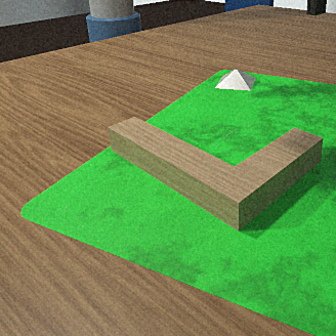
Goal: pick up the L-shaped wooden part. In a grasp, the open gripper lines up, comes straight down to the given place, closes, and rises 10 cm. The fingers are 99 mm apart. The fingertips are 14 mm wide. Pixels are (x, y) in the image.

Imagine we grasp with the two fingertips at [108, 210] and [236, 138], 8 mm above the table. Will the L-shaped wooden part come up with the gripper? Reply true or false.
true
